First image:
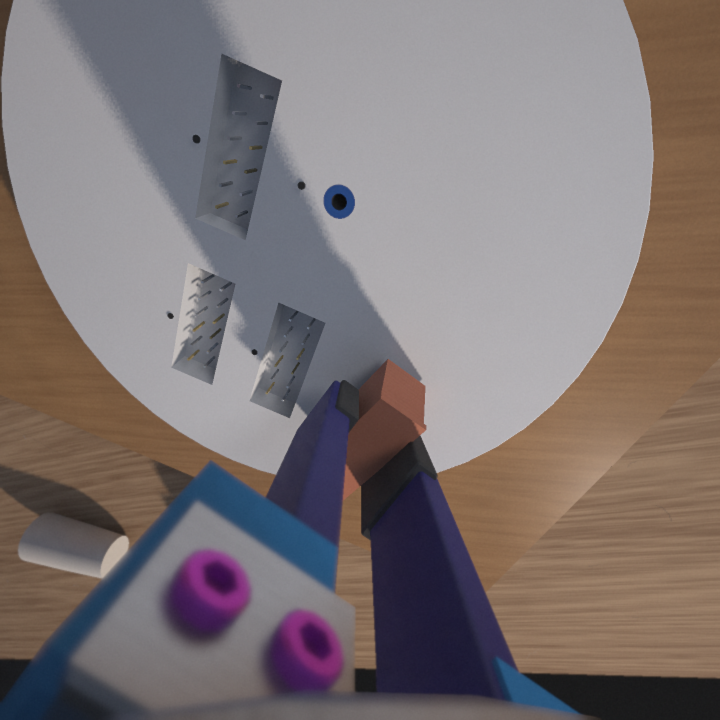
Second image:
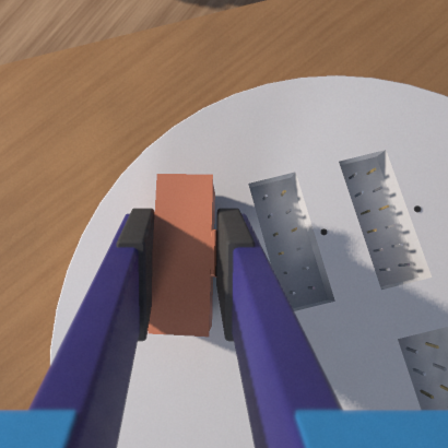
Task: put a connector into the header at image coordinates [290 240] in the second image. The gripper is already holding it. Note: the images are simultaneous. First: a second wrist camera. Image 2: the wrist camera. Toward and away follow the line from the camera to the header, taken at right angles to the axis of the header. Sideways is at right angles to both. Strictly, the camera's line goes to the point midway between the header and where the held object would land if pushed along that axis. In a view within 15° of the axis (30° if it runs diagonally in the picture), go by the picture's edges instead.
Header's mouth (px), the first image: (284, 364)
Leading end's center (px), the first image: (368, 409)
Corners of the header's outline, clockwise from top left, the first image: (278, 302), (325, 322), (289, 418), (249, 401)
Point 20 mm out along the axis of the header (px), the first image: (260, 399)
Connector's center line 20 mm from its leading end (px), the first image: (358, 453)
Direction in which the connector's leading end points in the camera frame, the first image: [0.16, -0.51, 0.84]
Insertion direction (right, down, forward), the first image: [0.19, -0.47, 0.86]
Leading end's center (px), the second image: (189, 256)
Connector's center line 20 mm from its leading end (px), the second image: (182, 251)
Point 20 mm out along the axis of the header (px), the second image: (303, 234)
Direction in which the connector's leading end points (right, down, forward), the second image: [0.10, 0.25, 0.96]
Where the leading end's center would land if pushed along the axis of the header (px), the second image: (189, 256)
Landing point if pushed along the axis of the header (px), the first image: (369, 408)

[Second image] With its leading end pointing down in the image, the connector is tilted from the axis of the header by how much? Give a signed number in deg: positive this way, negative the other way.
+1

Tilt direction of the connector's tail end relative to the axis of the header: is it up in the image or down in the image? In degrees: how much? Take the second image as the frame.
Up, 1°

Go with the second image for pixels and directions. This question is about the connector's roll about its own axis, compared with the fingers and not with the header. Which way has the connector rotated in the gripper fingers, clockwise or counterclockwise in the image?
Clockwise

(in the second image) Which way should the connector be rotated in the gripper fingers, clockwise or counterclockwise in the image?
Counterclockwise

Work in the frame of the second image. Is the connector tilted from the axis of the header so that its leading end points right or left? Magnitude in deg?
Right, 3°

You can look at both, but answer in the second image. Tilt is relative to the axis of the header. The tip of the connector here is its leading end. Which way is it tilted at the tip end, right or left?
right

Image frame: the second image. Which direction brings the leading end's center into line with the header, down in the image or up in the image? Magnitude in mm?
Up, 5 mm

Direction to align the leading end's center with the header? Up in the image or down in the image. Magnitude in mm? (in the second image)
Up, 5 mm

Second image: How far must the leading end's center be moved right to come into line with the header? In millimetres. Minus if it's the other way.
+30

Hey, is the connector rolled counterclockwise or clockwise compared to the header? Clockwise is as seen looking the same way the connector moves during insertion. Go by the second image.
Clockwise

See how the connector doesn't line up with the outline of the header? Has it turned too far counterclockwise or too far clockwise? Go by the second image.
clockwise
